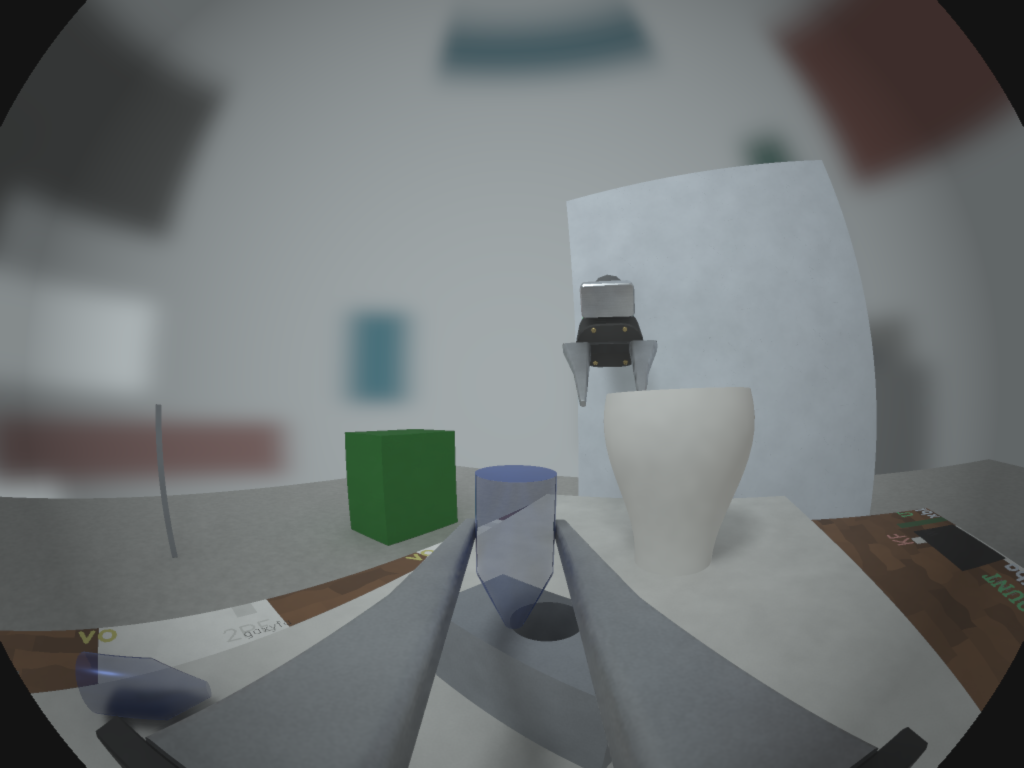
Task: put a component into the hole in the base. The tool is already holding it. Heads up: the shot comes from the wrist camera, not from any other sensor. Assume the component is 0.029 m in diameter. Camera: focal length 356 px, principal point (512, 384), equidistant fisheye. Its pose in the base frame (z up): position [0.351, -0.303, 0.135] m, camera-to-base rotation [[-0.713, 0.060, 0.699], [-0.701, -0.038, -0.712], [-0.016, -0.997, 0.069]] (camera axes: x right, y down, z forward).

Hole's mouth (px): (547, 620)
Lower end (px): (513, 623)
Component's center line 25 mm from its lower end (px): (514, 572)
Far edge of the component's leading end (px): (514, 619)
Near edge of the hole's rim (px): (548, 641)
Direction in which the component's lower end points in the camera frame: [-0.01, 1.00, -0.04]
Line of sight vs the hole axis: 56°
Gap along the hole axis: 1.7 mm
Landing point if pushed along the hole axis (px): (514, 627)
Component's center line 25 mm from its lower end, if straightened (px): (513, 571)
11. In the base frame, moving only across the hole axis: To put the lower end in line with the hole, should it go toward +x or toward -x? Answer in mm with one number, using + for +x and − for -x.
-6.7
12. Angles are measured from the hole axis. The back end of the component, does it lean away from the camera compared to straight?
No
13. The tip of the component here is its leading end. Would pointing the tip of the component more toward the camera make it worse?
No
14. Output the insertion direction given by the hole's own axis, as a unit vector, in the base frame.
[0.00, 0.00, -1.00]
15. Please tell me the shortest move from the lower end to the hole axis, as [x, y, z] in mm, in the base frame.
[-6.7, -12.9, 0.0]
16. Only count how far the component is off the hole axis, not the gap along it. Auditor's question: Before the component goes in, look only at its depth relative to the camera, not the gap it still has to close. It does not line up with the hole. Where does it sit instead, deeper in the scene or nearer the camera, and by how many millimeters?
Nearer the camera, 5.2 mm
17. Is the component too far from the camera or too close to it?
Too close to the camera, by 5.2 mm.
